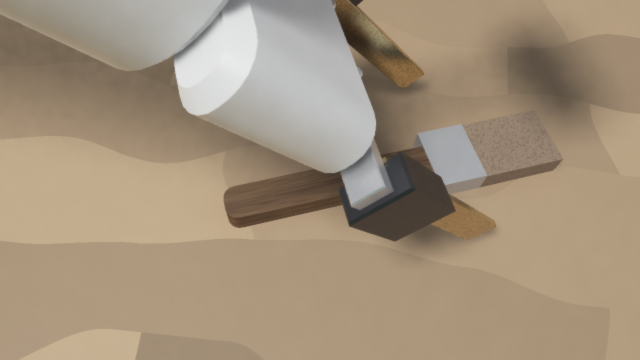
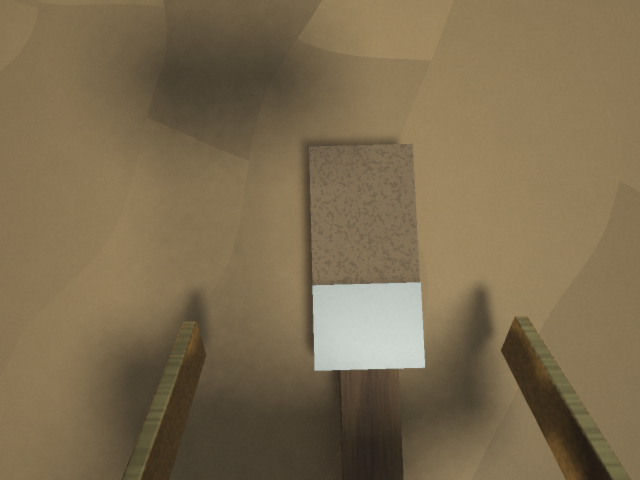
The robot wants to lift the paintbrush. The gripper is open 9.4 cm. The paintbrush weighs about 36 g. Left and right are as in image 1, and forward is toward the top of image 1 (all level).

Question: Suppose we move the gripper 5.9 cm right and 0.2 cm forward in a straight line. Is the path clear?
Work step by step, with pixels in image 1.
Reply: Path of the gripper's tip: (443, 148) to (551, 147)
Height above the table: 1.3 cm to 1.3 cm
Nothing is in the way.
Answer: Yes.
